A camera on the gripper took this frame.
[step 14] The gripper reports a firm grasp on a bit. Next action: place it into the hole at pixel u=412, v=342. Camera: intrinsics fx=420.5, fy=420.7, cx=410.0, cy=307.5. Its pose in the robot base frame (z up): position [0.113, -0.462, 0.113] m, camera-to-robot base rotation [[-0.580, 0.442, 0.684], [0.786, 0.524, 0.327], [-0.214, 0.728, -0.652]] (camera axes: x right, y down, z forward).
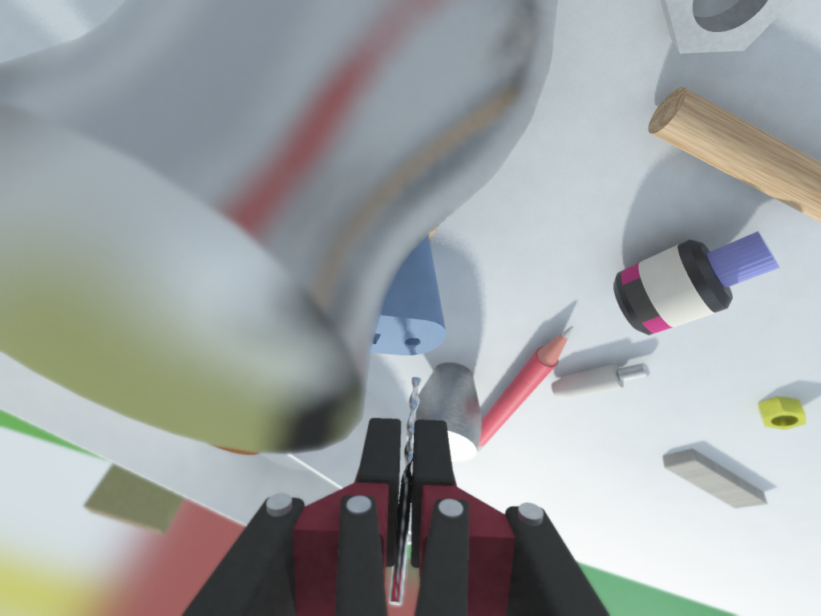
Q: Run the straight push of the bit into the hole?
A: Not yet. Tilt the bit's back end 11° right and 6° away from the camera, pivoting on its leading end. Shift the bit 17.2 mm toward the camera. Then push it straight in.

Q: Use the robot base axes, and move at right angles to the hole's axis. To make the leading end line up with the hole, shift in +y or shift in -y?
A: -y

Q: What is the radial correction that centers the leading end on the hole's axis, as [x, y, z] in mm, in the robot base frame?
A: [-13.4, -10.6, 2.2]

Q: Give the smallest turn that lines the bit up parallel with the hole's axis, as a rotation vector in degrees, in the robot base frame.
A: [-12, -3, 0]

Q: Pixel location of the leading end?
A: [416, 378]

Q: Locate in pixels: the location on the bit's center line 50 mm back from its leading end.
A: [399, 556]

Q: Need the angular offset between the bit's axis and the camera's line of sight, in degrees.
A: 59°

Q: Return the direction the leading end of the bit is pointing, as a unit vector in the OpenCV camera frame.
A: [0.09, -0.76, 0.64]

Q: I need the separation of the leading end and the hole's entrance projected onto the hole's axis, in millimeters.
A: 3.2 mm

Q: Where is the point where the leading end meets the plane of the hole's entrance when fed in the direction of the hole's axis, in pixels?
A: [415, 369]

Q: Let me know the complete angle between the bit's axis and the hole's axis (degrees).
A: 12°

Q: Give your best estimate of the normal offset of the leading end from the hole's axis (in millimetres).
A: 17.2 mm
